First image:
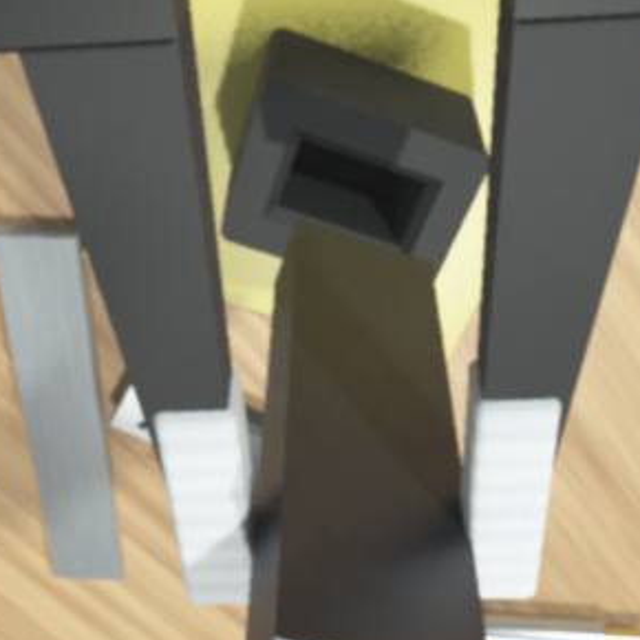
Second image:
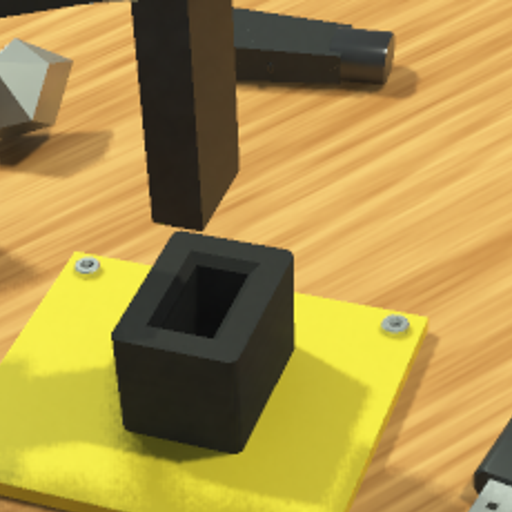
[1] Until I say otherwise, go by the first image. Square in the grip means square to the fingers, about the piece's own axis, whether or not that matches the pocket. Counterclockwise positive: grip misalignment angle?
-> -22°
